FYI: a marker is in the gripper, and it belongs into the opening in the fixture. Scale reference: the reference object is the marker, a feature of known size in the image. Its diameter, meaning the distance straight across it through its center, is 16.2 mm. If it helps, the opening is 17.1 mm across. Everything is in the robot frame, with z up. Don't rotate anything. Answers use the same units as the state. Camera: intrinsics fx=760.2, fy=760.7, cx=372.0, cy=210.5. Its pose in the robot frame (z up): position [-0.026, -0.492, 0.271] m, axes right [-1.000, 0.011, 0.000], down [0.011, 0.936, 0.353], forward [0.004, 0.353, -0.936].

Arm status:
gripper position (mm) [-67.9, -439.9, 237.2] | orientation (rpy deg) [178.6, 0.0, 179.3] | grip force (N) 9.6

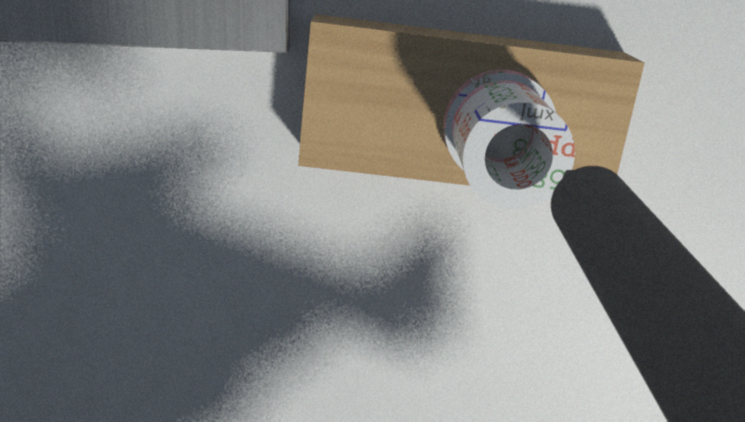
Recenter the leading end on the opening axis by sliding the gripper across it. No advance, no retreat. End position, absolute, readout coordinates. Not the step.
[-58.4, -440.5, 237.2]
